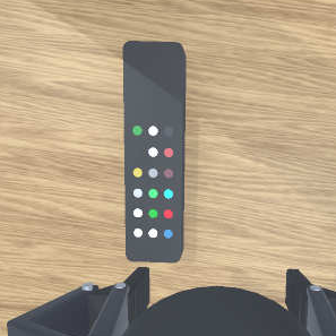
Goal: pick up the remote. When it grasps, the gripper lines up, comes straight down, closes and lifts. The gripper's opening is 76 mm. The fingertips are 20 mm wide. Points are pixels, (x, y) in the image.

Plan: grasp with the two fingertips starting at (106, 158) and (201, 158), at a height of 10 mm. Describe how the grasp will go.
It's held firmly, and lifts cleanly.
